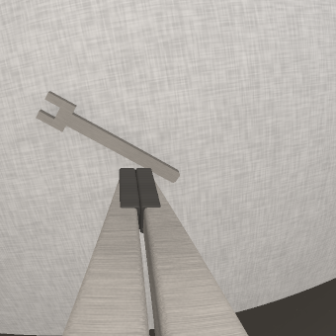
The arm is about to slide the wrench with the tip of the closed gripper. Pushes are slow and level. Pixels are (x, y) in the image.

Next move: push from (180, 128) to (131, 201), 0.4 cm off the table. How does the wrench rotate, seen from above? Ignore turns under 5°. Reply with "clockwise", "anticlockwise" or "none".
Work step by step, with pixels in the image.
In the image, it goes mostly down.
The center of mass is at (106, 138).
The push's line passes right of the center of mass.
Pushing down, right of the center of mass, turns it clockwise.
Answer: clockwise
